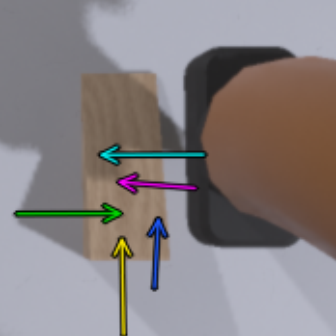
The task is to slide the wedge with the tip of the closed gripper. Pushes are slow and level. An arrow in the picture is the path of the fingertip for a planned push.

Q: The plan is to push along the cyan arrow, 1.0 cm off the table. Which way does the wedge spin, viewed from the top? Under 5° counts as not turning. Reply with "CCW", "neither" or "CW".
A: CCW
